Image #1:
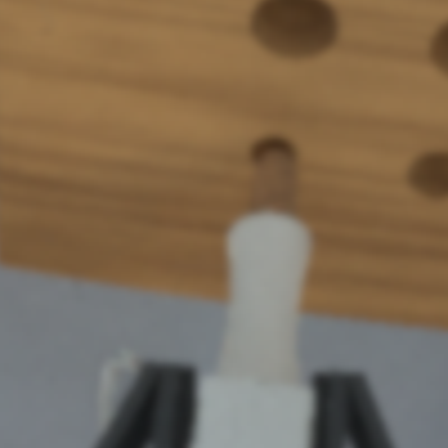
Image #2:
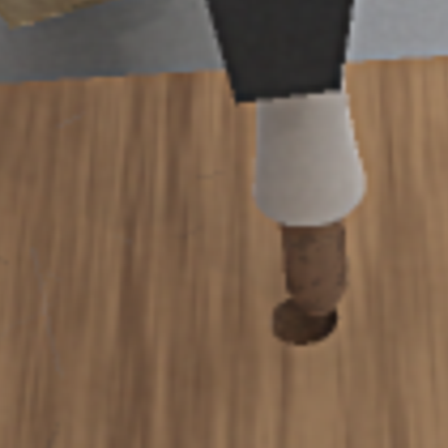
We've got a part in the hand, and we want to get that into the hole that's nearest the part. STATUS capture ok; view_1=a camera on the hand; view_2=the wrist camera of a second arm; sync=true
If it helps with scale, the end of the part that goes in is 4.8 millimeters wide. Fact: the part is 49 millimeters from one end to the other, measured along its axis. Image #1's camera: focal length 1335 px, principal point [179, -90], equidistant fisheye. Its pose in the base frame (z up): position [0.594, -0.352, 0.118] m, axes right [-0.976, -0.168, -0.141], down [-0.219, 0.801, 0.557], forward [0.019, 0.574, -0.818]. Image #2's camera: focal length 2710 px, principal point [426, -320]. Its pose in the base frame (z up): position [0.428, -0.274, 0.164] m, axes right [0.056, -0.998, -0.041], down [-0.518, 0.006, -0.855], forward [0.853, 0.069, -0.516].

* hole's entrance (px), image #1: [274, 154]
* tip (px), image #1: [277, 157]
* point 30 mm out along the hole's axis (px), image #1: [245, 374]
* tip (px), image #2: [319, 304]
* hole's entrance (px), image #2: [303, 319]
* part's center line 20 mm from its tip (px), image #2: [302, 106]
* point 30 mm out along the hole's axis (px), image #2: [276, 11]
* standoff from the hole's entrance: 1.8 mm
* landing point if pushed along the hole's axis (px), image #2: [320, 321]
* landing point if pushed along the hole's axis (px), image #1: [278, 146]
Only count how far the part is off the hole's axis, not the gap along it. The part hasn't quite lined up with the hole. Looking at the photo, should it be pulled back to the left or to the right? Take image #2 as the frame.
It should be pulled back to the left.
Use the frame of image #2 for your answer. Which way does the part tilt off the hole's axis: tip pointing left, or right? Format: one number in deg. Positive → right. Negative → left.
0
